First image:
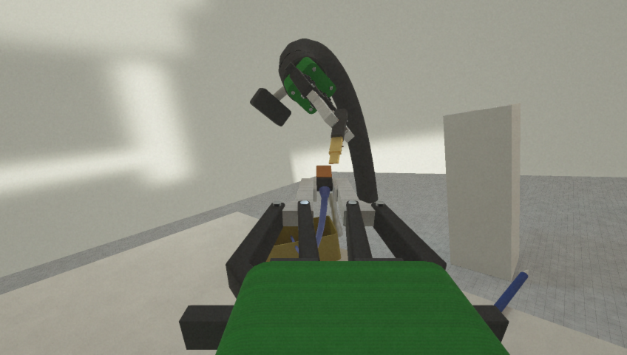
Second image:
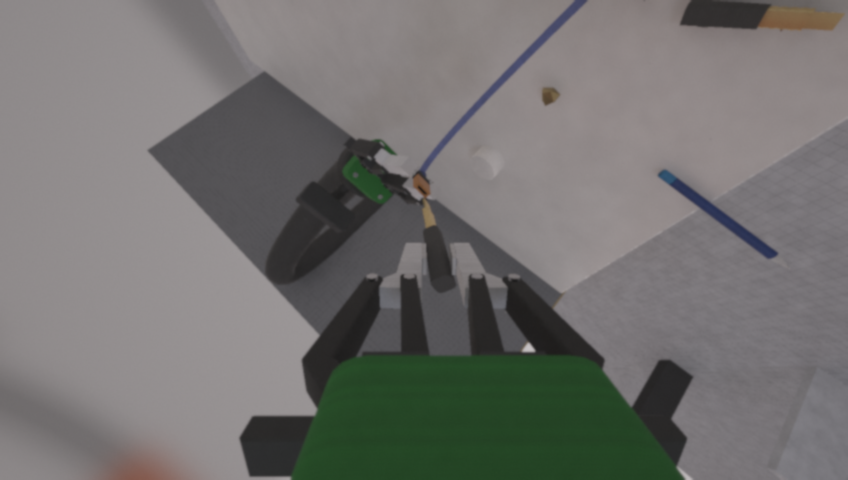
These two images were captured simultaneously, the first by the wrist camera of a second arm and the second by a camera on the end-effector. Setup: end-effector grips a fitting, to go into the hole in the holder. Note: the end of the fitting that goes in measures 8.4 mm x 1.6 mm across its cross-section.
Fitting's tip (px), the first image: [333, 163]
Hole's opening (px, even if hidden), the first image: [323, 167]
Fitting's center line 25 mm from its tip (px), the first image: [336, 143]
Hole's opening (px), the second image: [422, 190]
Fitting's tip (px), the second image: [425, 202]
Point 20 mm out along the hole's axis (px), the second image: [423, 204]
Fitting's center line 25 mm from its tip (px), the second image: [431, 226]
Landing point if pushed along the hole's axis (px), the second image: [425, 201]
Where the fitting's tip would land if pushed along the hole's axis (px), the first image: [333, 164]
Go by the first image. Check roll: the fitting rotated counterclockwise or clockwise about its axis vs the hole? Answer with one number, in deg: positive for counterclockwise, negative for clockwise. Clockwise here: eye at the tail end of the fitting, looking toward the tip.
-14
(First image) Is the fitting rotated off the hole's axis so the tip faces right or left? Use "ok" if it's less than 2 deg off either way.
Left
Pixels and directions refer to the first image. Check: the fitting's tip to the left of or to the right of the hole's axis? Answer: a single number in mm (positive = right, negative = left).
8.1
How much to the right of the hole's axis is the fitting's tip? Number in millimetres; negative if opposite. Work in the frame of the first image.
8.1
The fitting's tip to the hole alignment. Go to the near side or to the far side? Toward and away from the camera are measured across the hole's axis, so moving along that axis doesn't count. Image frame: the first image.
Far side
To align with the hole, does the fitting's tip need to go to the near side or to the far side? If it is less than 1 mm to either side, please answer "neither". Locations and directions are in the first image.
Far side
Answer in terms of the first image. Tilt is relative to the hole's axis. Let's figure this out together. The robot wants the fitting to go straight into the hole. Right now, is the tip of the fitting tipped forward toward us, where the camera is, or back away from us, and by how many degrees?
Back away from us, 2 degrees.
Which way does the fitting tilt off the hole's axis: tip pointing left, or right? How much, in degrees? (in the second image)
Left, 4 deg
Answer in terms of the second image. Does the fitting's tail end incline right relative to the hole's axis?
Yes
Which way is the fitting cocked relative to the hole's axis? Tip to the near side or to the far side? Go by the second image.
Near side
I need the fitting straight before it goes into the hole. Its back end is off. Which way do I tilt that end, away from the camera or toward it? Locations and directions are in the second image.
Toward the camera.
